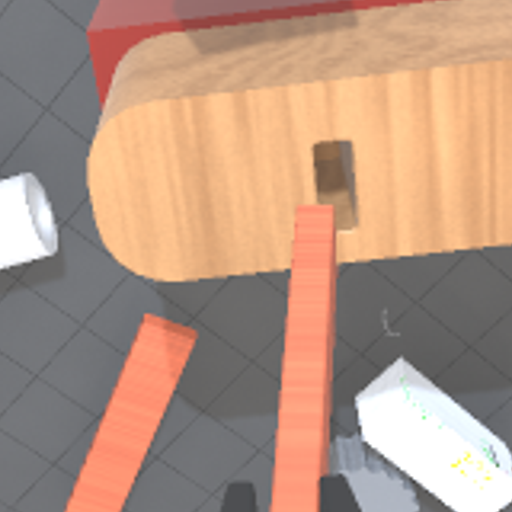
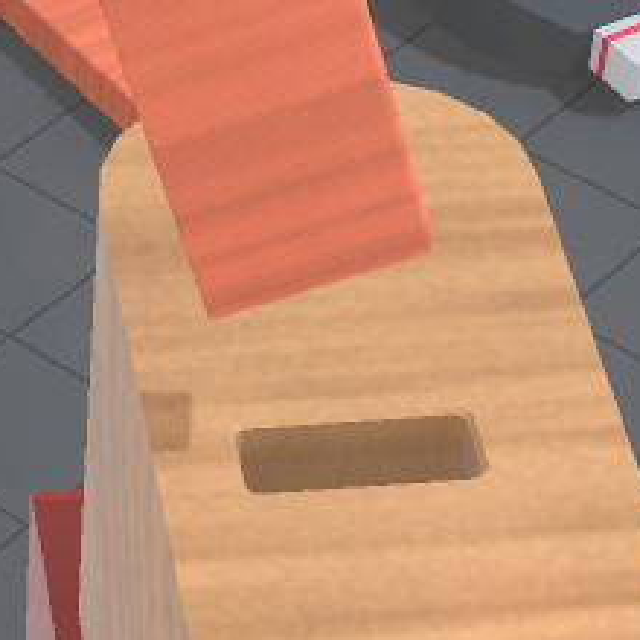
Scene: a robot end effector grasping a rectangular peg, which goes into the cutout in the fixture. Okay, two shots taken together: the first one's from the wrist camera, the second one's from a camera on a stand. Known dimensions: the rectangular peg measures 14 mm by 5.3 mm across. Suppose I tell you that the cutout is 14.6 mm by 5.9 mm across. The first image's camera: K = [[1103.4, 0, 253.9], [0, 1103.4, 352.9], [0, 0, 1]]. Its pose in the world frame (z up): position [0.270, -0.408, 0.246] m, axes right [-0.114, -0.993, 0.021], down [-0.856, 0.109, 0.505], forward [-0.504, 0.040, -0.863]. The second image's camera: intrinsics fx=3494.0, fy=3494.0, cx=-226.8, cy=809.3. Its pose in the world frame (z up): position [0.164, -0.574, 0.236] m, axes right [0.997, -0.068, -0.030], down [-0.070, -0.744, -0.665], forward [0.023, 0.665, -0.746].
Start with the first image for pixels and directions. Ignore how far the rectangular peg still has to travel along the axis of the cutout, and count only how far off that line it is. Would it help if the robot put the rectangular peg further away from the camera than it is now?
No
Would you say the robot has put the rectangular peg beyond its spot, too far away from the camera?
Yes
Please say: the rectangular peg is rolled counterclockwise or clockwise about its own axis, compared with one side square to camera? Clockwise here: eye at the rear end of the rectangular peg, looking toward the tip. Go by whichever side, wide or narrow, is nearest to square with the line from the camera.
counterclockwise
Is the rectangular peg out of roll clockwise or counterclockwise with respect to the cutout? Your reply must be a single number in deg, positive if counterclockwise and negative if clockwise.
-2
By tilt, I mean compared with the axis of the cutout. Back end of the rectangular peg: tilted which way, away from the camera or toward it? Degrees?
Away from the camera, 18°
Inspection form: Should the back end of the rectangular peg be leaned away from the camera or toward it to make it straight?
The back end should be leaned 18° toward the camera.
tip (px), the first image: (317, 240)
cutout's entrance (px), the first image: (336, 188)
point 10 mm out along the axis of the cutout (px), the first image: (341, 214)
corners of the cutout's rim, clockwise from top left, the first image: (312, 144), (352, 140), (358, 229), (320, 234)
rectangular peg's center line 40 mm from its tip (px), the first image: (302, 470)
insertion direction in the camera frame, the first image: [-0.02, -0.51, 0.86]
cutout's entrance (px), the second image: (358, 449)
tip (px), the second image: (316, 262)
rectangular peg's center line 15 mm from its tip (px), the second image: (250, 51)
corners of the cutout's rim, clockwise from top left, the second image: (232, 425), (466, 409), (485, 474), (247, 490)
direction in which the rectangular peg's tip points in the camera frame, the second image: [0.35, 0.71, 0.62]
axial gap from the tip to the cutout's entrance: 11.8 mm
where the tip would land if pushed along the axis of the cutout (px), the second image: (300, 410)
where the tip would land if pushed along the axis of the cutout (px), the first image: (311, 208)
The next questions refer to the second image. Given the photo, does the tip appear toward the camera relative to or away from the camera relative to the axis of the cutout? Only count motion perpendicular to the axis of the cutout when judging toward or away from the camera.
away
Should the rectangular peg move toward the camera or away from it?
toward
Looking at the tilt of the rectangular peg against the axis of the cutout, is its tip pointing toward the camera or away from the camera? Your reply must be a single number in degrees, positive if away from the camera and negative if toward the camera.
-3
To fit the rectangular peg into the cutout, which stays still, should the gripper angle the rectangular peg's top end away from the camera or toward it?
Angle the top end 3 degrees toward the camera.
